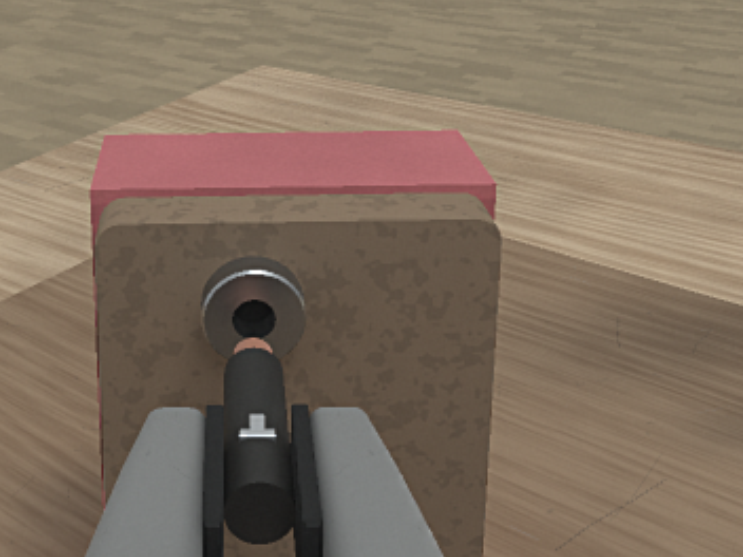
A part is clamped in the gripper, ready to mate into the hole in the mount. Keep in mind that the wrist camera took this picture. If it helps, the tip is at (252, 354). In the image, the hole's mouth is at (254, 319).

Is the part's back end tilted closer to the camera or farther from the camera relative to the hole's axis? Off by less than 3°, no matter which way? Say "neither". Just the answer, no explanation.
neither

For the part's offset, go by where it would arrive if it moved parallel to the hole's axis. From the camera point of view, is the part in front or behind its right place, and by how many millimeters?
Behind, 2 mm
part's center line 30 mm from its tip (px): (258, 490)
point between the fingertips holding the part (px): (257, 450)
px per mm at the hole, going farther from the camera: 6.0
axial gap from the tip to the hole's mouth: 6 mm
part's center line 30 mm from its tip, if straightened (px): (264, 490)
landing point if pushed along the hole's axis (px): (251, 334)
